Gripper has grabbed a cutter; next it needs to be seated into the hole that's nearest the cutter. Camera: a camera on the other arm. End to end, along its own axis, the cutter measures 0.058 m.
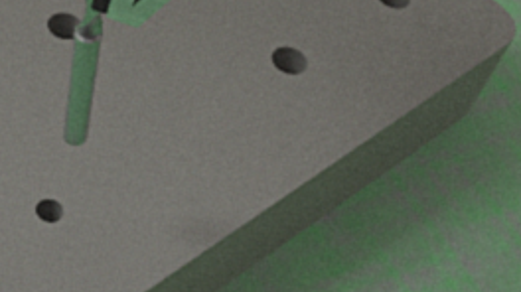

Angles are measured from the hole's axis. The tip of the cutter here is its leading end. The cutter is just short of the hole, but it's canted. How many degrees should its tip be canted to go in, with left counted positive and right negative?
+5°

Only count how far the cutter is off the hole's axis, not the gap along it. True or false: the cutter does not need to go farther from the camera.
False

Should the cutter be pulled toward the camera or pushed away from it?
pushed

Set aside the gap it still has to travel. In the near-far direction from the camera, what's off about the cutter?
It's too near the camera.

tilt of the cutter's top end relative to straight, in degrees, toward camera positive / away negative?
+5°
